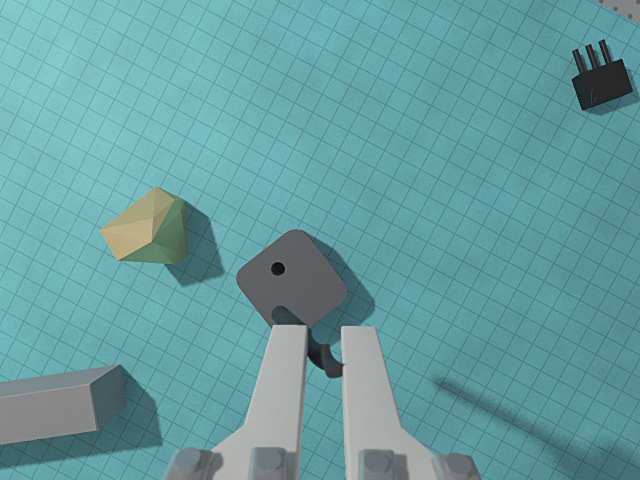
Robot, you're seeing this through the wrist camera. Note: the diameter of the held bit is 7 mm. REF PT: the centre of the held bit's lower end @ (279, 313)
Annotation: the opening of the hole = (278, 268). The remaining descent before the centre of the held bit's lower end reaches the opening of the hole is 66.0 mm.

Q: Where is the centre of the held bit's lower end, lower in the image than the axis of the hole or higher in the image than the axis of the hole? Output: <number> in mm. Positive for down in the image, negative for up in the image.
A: 11.9
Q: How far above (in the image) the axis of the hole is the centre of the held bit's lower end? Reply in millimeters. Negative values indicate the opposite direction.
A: -11.9
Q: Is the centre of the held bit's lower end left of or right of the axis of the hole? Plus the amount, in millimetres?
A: 8.1 mm right
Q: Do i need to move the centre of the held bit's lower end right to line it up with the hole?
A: no
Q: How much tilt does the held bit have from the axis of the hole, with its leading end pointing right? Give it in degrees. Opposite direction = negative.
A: -19
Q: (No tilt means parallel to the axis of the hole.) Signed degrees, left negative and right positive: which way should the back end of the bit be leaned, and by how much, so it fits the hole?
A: -19°
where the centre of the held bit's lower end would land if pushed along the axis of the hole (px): (292, 290)
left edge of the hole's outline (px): (271, 268)
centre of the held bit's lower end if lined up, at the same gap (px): (259, 284)
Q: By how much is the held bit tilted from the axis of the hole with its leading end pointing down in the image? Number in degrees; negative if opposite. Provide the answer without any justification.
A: -1
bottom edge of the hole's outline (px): (278, 275)
